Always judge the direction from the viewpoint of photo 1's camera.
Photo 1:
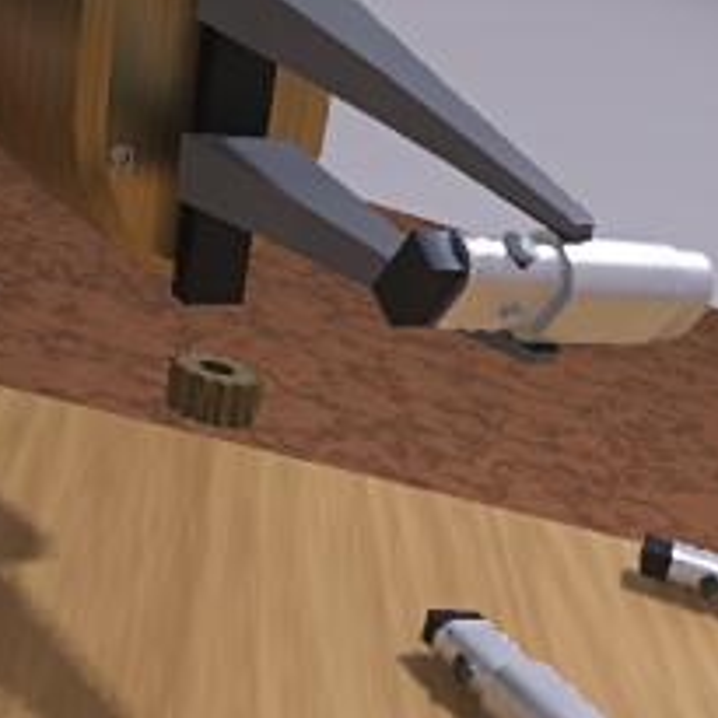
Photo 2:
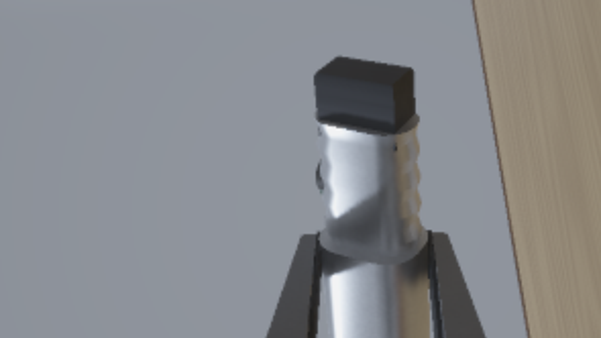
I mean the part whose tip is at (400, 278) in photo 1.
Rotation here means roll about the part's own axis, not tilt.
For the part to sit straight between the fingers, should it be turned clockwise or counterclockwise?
counterclockwise

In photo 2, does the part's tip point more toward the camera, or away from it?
toward
